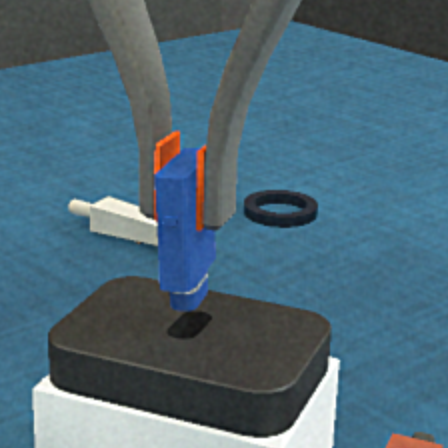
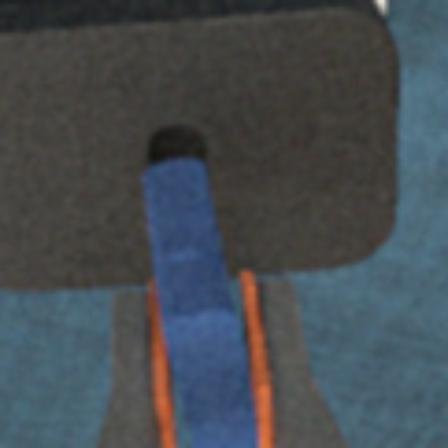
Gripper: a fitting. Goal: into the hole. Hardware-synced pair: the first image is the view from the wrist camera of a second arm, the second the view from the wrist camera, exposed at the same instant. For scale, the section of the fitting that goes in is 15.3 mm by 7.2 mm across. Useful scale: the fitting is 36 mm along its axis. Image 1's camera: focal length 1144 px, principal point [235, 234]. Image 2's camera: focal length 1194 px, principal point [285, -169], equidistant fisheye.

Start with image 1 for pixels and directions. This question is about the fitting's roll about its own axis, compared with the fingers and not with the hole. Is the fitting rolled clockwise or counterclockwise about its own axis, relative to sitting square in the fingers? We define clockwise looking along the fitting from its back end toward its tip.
counterclockwise
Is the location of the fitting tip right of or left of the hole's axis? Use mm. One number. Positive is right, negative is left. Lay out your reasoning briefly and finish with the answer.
Tip at [189, 299], hole at [189, 324]
Gap along the axis ≈ 7.5 mm
Pushed straight in, it lands at [188, 325]
Its miss has a component of 0.6 px left
Scale that way ≈ 3.89 px/mm
Offset = 0.6 / 3.89 = 0.2 mm
Answer: -0.2
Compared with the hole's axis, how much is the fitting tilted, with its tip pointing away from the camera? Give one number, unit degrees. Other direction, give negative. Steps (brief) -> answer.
If it were straight, the fitting would be seen about 64° from end-on
It's seen about 65° from end-on
Its back end leans 65 - 64 = 1° away from the camera, so its tip points towards the camera
Answer: -1
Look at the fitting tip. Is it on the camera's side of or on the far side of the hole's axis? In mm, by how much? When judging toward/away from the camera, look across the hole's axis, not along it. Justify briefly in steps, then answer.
Image 1: tip at [189, 299], hole at [189, 324]
Image 2: tip at [181, 201], hole at [179, 172]
Let g be the gap along the axis, d the offset away from image 1's camera, and s the offset to the right in image 1
s ≈ -0.2 mm
In image 1 it looks 6.5 mm out along the axis: 0.89 g + 0.46 d = 6.5
In image 2 it looks 4.1 mm out along the axis: 0.58 g + 0.75 d + 0.33 s = 4.1
Solving: g = 7.4 mm, d = -0.2 mm
Answer: camera's side, 0.2 mm
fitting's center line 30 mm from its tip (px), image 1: [185, 187]
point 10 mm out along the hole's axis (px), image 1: [190, 289]
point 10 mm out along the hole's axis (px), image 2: [182, 214]
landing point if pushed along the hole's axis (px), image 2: [179, 170]
